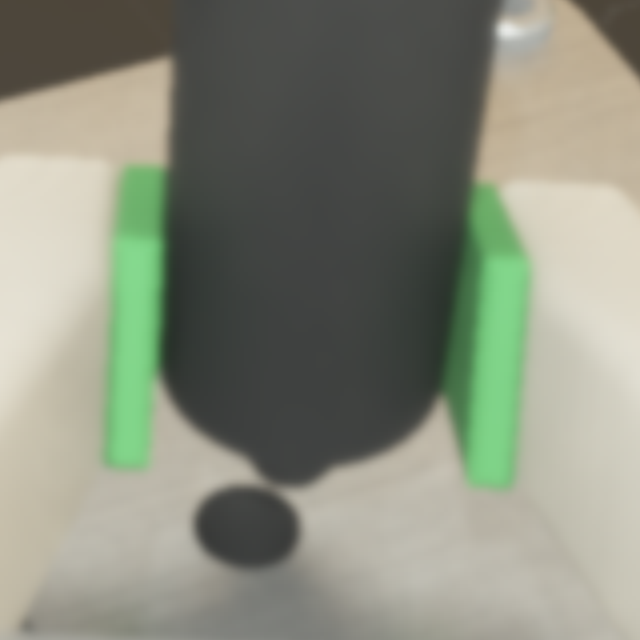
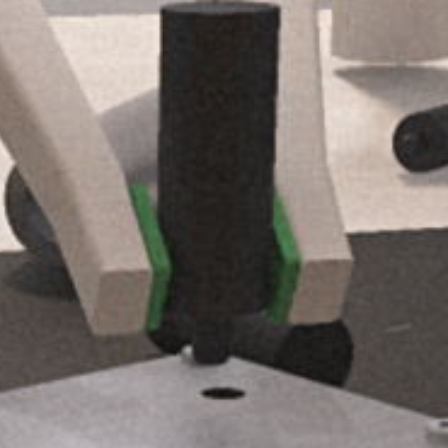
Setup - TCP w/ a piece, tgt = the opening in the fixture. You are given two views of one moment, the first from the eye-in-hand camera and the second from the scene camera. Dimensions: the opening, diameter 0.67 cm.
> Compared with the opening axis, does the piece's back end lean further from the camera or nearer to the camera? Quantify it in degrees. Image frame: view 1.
0 degrees
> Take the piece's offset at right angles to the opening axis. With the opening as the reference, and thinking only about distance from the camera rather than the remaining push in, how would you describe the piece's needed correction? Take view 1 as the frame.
Closer to the camera
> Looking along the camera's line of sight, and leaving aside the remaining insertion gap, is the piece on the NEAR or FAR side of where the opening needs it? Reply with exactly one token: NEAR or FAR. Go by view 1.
FAR
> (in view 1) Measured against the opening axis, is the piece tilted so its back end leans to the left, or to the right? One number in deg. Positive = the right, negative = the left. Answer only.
0
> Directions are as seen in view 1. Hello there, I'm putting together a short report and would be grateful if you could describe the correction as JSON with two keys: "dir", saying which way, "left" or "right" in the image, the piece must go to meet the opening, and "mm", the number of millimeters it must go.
{"dir": "left", "mm": 2}
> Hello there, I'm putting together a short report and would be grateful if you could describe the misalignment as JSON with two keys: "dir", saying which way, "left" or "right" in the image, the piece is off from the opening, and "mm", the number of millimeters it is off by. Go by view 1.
{"dir": "right", "mm": 2}
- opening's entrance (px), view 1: [247, 525]
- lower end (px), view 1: [290, 459]
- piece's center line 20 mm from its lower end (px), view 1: [315, 213]
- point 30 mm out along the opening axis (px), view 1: [280, 155]
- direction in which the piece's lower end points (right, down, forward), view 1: [-0.03, 0.72, 0.69]
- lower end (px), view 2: [211, 361]
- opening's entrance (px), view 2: [223, 393]
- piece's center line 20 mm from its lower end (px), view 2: [214, 223]
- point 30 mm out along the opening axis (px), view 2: [229, 187]
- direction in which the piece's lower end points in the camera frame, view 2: [0.02, 0.93, 0.36]
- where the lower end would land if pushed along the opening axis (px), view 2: [210, 396]
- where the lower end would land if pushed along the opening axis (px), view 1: [284, 516]
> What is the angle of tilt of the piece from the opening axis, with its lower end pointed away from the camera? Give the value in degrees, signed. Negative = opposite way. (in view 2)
0
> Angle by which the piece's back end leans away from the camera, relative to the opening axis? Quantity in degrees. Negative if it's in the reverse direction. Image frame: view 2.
0
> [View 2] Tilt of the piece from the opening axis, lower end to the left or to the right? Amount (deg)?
0 degrees
